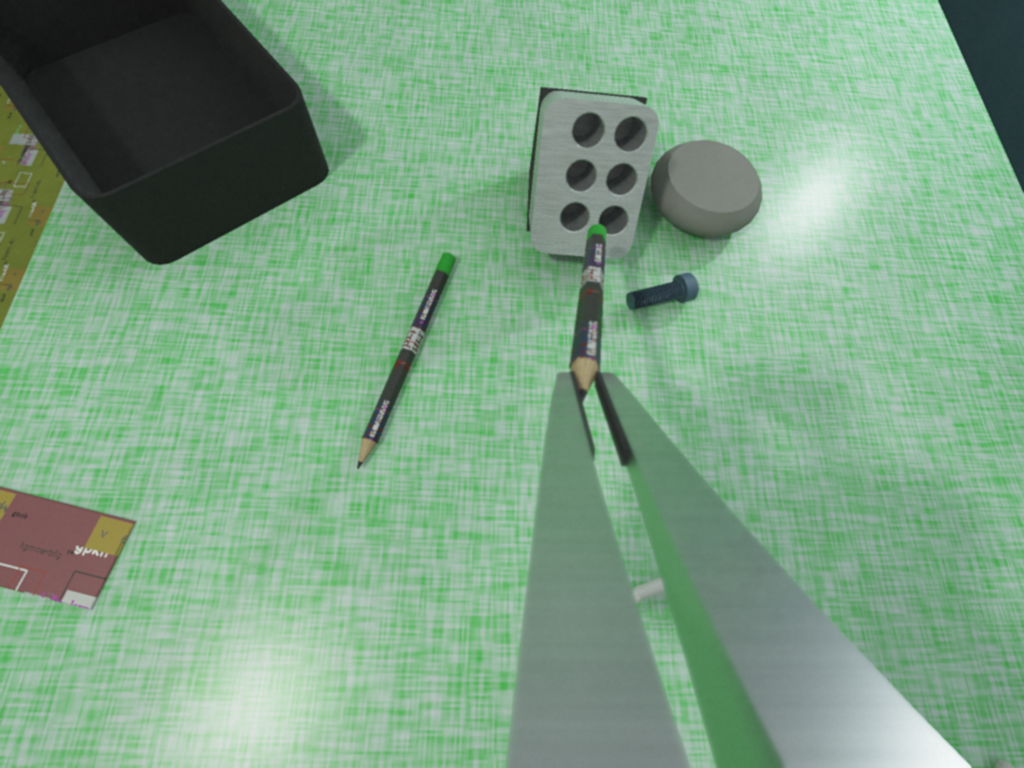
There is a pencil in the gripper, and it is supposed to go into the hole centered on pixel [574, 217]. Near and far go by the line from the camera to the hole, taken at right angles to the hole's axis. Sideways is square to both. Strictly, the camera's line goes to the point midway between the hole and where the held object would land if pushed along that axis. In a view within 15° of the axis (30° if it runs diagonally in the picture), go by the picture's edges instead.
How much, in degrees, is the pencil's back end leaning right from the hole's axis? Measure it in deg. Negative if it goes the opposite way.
-9

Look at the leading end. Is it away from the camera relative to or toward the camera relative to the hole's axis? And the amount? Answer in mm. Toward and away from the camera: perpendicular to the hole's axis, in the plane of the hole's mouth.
1.3 mm toward

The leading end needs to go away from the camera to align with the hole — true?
Yes

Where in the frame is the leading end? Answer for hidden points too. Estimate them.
(596, 232)

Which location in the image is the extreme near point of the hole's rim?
(569, 204)

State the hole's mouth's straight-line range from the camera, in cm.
31.4 cm

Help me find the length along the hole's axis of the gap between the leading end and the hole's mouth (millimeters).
41.9

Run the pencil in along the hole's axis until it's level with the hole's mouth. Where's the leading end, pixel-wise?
(586, 209)

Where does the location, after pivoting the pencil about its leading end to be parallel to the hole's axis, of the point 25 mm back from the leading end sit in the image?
(604, 249)

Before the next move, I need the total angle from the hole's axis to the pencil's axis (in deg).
10
